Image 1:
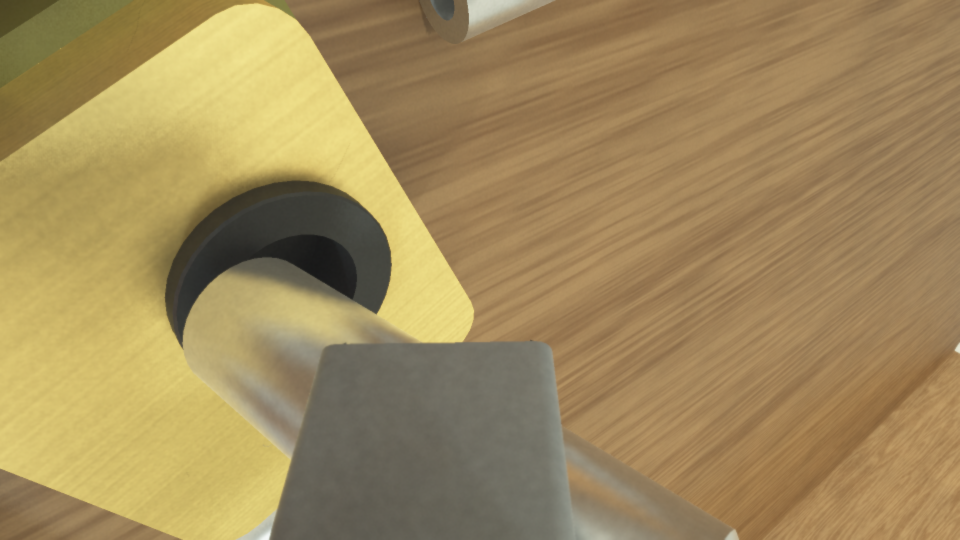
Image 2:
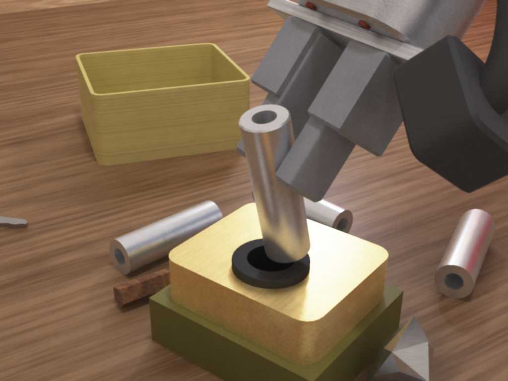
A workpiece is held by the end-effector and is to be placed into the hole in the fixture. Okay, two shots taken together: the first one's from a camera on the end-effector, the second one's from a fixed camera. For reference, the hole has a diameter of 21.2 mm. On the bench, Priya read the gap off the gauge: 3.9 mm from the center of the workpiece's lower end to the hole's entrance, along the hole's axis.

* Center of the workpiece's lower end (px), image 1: (252, 323)
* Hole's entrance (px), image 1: (294, 295)
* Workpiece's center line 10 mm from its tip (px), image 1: (293, 353)
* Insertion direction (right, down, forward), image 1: [-0.59, -0.49, 0.64]
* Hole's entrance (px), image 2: (271, 257)
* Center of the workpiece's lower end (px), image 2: (287, 247)
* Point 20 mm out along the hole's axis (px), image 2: (272, 218)
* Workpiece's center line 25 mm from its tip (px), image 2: (279, 202)
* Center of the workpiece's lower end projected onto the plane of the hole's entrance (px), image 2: (287, 254)
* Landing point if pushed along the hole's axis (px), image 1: (243, 308)
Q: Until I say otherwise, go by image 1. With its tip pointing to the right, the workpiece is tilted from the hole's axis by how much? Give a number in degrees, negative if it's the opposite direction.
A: -13
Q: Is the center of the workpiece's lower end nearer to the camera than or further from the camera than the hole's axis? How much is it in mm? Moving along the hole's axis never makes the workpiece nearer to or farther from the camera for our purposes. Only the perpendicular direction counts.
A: Nearer, 3.2 mm
